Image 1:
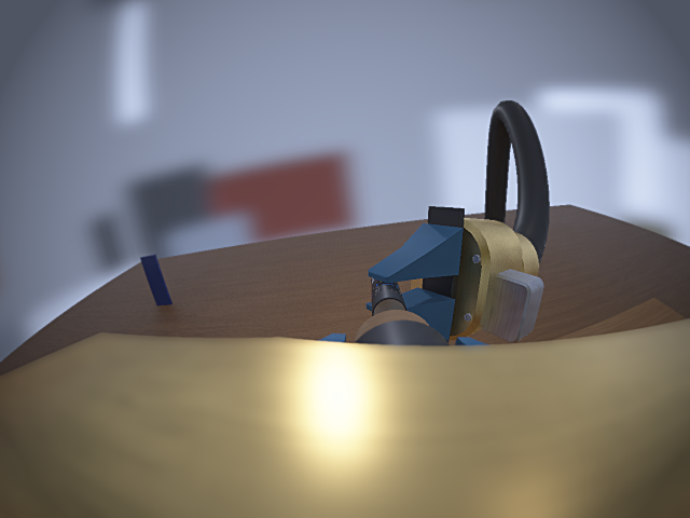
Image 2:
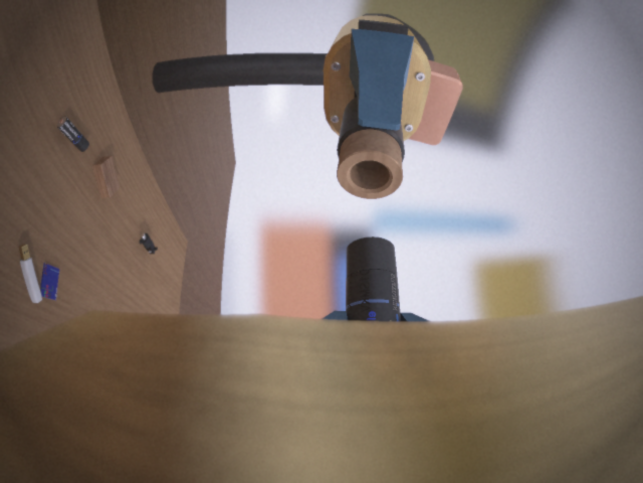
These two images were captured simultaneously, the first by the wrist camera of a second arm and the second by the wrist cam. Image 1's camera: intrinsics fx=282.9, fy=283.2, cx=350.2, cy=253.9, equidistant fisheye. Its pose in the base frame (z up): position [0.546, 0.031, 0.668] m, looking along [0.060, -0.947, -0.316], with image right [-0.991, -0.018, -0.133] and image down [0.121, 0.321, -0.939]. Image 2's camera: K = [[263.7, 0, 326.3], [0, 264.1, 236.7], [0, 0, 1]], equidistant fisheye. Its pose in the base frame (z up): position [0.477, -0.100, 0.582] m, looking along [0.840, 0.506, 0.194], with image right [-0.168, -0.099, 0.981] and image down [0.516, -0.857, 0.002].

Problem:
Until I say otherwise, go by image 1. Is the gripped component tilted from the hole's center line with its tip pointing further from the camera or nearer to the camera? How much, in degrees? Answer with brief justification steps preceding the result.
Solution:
Tip at (389, 314)
30 mm back along its center line: (385, 291)
If it were straight, that would be at (384, 296)
The difference has a component of 5.4 px nearer to the camera
At about 1.94 px/mm, that's 5.4 / 1.94 = 2.8 mm
Its tail end leans asin(2.8 / 30) = 5° that way, so its tip points further from the camera
Answer: 5° further
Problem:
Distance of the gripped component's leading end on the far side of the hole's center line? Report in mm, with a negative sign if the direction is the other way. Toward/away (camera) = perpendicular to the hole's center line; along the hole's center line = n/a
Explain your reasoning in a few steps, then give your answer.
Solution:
Image 1: tip at (389, 314), hole at (394, 348)
Image 2: tip at (370, 249), hole at (369, 177)
Let g be the gap along the axis, d the offset away from image 1's camera, and s the offset to the right in image 1
s ≈ 1.5 mm
In image 1 it looks 13.9 mm out along the axis: 0.42 g - 0.91 d + 0.02 s = 13.9
In image 2 it looks 20.6 mm out along the axis: 0.69 g - 0.29 d - 0.67 s = 20.6
Solving: g = 30.9 mm, d = -1.0 mm
Answer: -1.0
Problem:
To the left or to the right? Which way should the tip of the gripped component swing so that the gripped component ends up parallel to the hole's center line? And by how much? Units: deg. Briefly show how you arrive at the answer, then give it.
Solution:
Tip at (389, 314)
30 mm back along its center line: (385, 291)
If it were straight, that would be at (384, 296)
The difference has a component of 2.4 px to the right
At about 2.0 px/mm, that's 2.4 / 2.0 = 1.2 mm
Its tail end leans asin(1.2 / 30) = 2° that way, so its tip points to the left
Answer: 2° right
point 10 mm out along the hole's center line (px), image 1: (391, 336)
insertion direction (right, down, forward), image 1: [-0.05, 0.08, -1.00]
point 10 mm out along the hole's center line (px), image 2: (368, 197)
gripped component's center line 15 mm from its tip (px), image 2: (372, 297)
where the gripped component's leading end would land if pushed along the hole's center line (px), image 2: (373, 175)
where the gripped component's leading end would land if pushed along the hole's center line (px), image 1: (398, 344)
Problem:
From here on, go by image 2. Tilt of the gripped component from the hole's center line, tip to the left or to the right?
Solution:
left
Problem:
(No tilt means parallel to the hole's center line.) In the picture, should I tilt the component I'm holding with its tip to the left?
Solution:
No
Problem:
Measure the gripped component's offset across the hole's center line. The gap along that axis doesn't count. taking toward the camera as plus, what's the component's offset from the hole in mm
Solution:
+0.9 mm
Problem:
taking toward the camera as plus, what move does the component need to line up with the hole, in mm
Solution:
-0.9 mm
